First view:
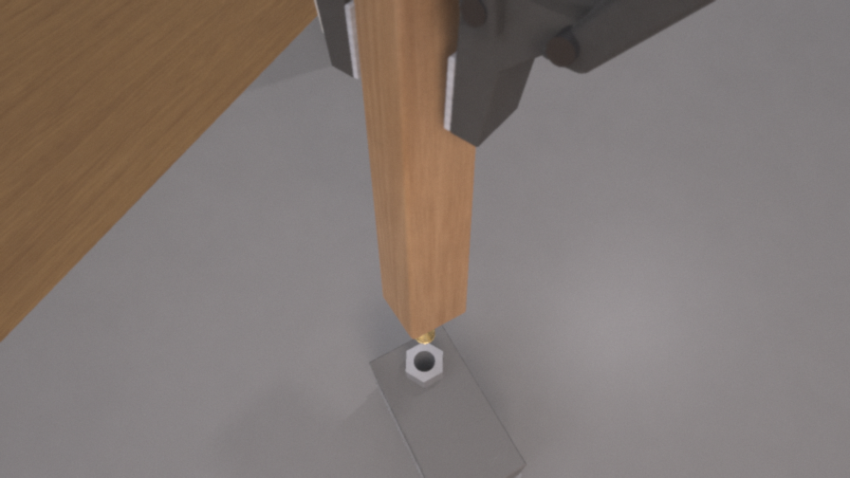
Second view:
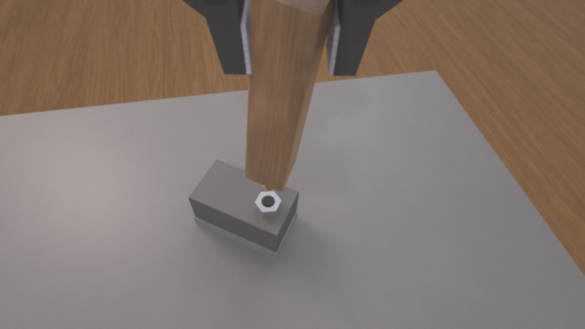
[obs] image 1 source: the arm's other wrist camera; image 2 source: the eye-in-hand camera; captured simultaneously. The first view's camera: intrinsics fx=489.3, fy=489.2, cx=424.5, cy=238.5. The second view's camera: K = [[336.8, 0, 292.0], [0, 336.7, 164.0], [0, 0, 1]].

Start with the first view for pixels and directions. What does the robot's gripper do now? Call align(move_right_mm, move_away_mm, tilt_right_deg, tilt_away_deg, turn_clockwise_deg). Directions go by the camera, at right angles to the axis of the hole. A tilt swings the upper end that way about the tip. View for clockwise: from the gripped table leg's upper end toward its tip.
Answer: align(-1.6, -1.7, -3, -8, 0)
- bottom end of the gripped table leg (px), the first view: (424, 335)
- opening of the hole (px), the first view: (424, 361)
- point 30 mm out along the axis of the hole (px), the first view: (420, 333)
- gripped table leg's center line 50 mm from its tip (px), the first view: (422, 249)
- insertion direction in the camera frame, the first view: [0.05, 0.54, 0.84]
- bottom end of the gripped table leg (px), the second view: (268, 184)
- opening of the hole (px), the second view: (268, 201)
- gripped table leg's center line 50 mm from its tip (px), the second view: (274, 141)
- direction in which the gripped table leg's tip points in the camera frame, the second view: [-0.12, 0.46, 0.88]
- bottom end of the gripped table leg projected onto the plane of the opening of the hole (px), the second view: (268, 204)
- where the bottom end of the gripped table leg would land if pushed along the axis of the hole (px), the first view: (427, 356)
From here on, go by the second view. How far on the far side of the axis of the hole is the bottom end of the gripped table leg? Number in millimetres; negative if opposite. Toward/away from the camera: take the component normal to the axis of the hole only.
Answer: -2
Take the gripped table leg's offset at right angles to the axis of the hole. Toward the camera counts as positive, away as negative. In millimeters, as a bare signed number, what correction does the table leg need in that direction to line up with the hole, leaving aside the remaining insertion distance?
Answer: -2
